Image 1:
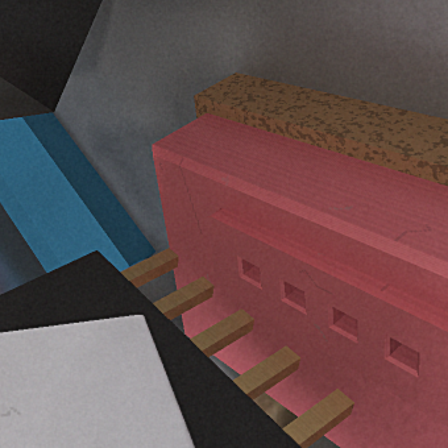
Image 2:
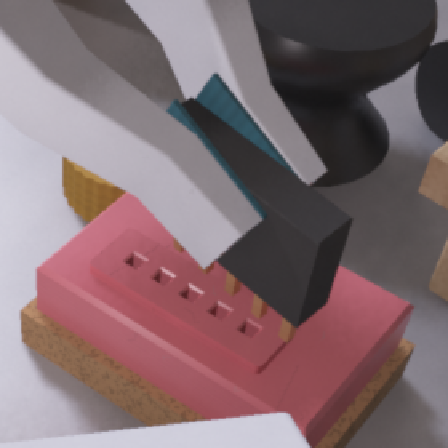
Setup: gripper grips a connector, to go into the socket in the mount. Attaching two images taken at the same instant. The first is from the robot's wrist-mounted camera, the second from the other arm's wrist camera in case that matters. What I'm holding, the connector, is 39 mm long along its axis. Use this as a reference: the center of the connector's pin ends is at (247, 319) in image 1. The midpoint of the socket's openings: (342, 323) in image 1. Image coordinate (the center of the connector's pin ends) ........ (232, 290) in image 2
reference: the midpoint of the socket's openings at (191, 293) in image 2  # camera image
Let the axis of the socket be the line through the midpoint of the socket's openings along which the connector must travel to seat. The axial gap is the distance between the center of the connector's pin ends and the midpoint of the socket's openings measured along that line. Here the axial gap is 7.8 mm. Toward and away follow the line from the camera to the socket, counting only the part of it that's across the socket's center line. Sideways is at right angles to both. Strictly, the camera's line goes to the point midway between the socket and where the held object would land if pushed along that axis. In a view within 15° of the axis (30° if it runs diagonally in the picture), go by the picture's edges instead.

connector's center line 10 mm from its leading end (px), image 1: (196, 350)
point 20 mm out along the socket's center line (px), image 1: (244, 410)
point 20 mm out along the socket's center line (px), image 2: (200, 229)
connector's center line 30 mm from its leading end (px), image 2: (247, 198)
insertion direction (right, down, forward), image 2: [-0.03, 0.60, 0.80]
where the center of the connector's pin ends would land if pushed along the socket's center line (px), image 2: (227, 314)
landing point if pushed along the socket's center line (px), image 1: (281, 291)

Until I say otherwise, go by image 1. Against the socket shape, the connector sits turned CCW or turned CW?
CW

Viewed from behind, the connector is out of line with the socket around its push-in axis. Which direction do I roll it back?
Counterclockwise

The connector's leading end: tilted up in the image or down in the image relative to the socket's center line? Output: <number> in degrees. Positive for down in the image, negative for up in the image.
6

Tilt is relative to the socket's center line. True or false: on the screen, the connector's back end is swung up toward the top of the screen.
True

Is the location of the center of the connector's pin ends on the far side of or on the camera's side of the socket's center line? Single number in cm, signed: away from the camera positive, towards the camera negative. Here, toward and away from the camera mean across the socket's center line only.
0.55

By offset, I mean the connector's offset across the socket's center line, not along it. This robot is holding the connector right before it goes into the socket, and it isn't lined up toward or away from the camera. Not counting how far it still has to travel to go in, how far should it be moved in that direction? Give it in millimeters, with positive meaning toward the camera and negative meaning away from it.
+5.5 mm

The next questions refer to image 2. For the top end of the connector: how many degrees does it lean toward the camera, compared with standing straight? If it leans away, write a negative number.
+7°

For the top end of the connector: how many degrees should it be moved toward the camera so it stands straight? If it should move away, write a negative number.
-7°

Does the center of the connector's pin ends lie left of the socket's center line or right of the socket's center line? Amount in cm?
right, 0.88 cm
